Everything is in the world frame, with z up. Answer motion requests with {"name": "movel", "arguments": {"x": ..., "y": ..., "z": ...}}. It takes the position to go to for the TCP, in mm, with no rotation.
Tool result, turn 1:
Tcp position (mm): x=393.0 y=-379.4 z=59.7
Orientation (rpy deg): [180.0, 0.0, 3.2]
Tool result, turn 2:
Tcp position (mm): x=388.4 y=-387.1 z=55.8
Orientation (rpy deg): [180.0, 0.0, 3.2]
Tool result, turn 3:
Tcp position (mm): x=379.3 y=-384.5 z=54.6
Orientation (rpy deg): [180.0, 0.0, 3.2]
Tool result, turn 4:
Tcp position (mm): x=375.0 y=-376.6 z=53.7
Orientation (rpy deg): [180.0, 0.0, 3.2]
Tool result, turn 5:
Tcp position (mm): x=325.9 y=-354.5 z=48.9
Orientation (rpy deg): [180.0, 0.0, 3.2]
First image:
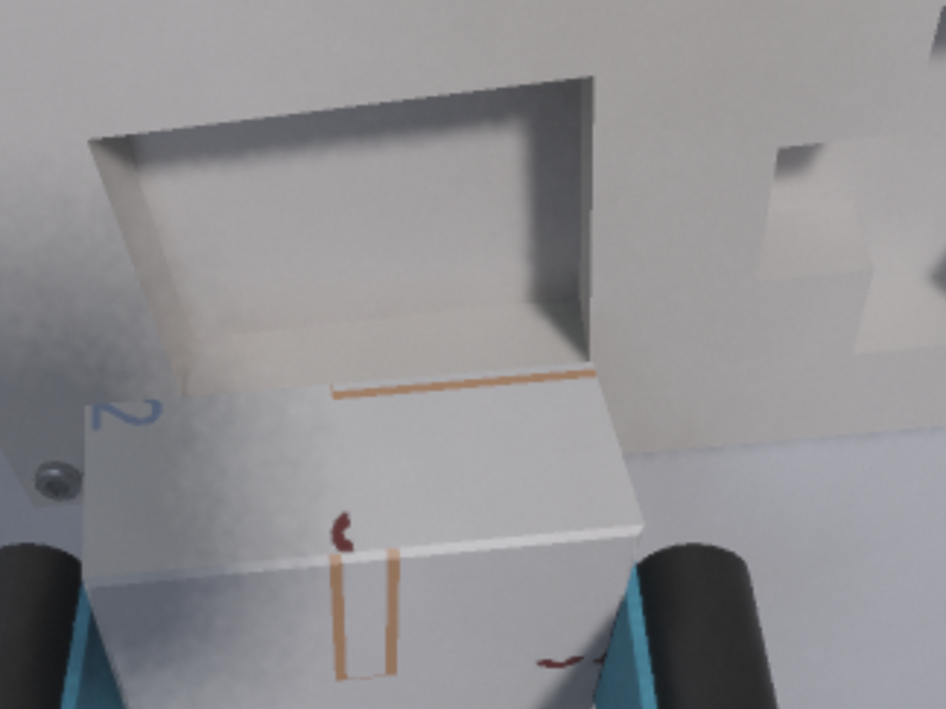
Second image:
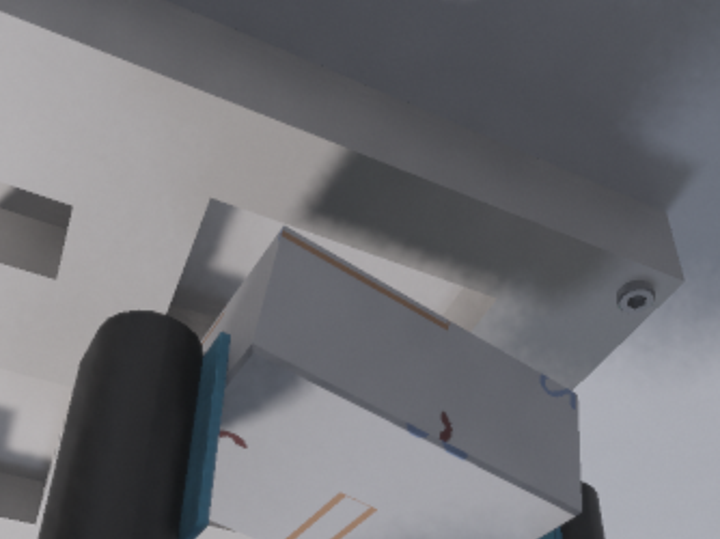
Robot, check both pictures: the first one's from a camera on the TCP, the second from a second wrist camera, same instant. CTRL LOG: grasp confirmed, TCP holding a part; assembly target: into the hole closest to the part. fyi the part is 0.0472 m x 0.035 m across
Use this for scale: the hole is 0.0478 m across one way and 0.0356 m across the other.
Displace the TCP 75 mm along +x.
{"name": "movel", "arguments": {"x": 400.9, "y": -354.5, "z": 48.9}}

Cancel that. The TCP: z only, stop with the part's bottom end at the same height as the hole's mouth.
{"name": "movel", "arguments": {"x": 325.9, "y": -354.5, "z": 27.5}}
